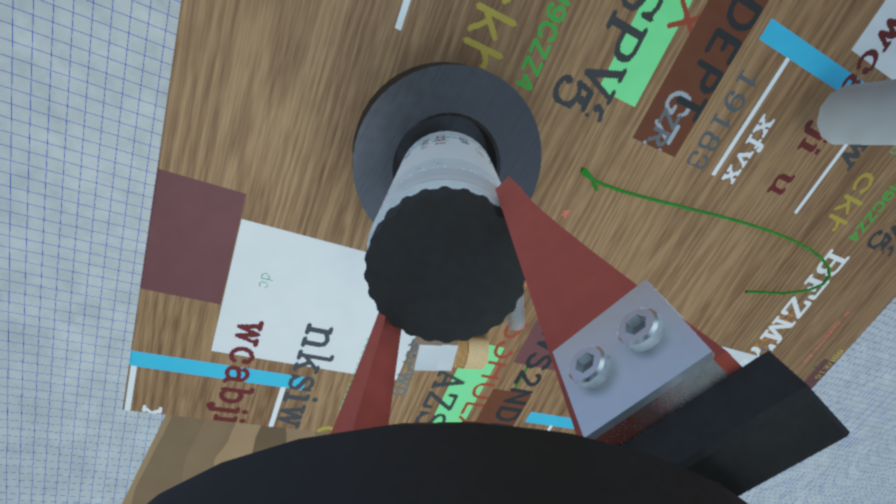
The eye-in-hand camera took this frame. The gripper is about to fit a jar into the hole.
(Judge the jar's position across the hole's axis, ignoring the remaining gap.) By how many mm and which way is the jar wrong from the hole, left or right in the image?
4 mm left

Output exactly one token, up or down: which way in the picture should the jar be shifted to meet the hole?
up

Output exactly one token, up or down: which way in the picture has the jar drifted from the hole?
down

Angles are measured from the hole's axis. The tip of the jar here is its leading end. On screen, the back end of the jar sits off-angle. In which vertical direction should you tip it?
Down

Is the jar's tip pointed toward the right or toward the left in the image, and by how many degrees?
Toward the right, 12°
